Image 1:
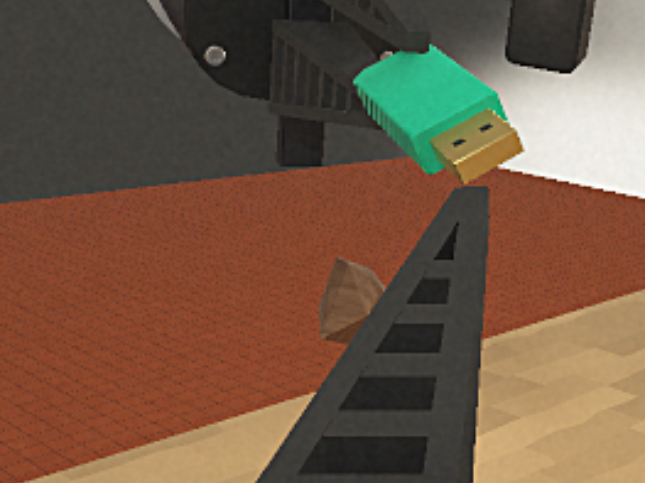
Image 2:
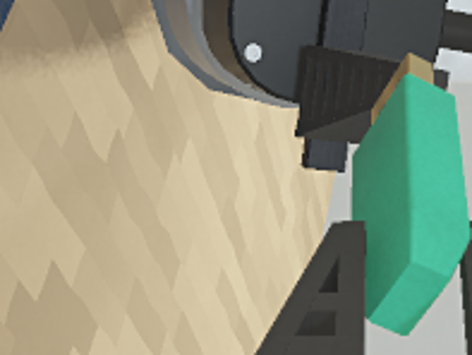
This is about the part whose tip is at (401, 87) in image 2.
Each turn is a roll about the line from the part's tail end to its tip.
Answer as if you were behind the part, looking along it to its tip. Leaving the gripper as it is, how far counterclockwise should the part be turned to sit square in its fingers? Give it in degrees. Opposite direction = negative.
29.2
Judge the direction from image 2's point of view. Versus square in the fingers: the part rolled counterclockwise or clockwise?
Clockwise
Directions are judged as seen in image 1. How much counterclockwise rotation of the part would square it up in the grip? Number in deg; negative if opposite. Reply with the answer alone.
-29.2
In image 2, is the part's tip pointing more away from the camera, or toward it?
Away
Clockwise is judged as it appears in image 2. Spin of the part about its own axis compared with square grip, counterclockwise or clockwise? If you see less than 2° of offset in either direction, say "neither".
Clockwise
